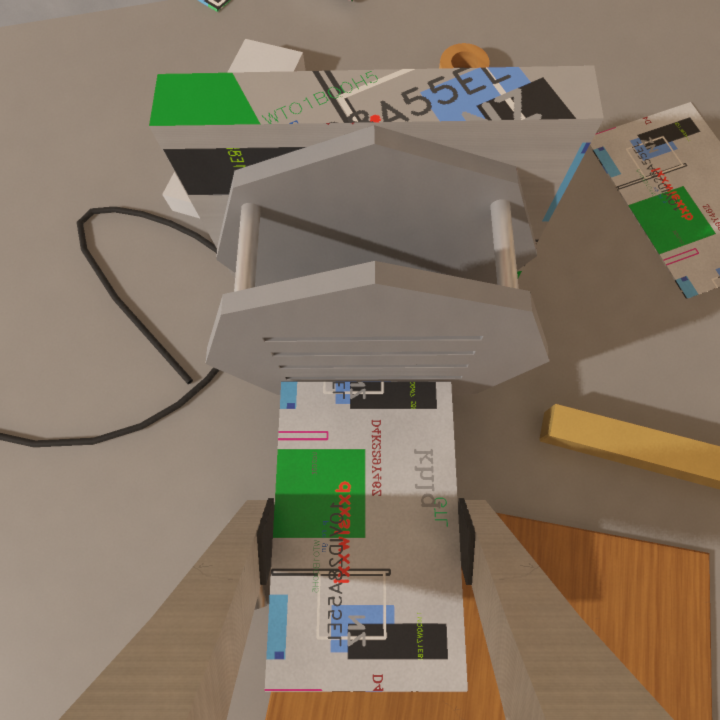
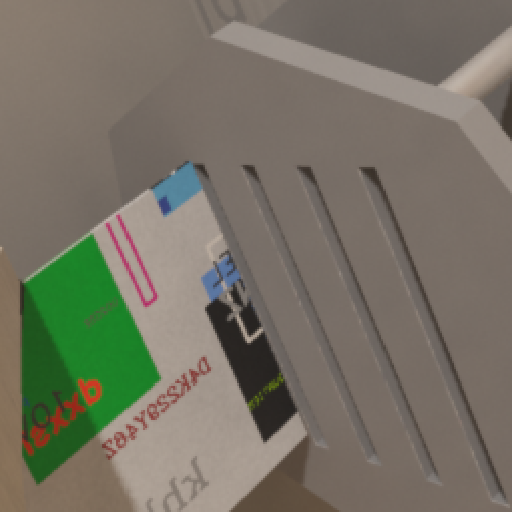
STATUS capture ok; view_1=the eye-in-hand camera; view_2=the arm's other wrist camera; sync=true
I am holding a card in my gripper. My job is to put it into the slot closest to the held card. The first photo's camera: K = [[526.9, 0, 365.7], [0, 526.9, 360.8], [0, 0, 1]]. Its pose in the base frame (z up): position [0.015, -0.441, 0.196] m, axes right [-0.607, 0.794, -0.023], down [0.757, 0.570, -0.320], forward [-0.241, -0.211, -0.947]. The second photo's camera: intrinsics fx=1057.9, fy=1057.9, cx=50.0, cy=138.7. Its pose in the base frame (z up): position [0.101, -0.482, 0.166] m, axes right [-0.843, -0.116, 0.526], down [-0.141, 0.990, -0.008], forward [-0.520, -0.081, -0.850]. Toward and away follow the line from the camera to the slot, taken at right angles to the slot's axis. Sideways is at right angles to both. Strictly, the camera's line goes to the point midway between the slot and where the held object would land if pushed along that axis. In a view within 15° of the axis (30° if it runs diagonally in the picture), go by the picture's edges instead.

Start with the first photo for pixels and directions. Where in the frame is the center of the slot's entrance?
(373, 377)

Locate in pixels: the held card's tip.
(366, 381)

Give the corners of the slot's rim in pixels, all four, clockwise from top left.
(285, 377), (462, 376), (460, 378), (286, 379)

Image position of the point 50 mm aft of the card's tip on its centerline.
(366, 547)

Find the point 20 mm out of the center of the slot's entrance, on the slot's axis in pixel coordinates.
(373, 440)

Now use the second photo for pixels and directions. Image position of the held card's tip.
(250, 302)

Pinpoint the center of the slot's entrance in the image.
(262, 311)

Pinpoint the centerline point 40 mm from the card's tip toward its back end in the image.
(73, 454)

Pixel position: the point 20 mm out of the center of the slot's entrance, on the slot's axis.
(179, 383)

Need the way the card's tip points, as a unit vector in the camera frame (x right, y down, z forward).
[0.74, -0.49, 0.46]

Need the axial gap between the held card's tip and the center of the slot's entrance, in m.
0.0010 m

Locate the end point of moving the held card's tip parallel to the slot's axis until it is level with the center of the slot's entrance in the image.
(254, 298)

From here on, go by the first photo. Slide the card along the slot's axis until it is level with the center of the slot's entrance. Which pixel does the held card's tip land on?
(366, 378)

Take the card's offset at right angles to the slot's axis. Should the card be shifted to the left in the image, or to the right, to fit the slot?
It should be shifted to the right.

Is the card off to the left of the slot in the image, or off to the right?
It's off to the left.

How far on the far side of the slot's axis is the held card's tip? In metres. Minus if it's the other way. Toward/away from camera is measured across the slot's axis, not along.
+0.0007

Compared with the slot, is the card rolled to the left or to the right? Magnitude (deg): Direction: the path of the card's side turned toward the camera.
right, 1.3°

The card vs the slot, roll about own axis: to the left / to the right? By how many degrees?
right, 1.3°

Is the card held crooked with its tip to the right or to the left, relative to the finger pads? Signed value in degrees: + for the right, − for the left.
0.0

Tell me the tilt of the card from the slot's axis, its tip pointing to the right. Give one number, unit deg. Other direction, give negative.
0.0
